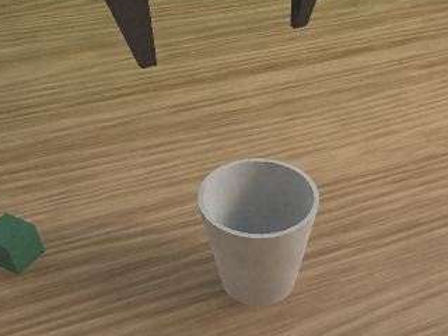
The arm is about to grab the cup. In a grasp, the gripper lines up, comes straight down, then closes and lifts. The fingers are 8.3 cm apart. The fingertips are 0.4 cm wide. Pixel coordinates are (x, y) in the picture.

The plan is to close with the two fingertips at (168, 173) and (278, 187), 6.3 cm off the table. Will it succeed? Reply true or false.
false
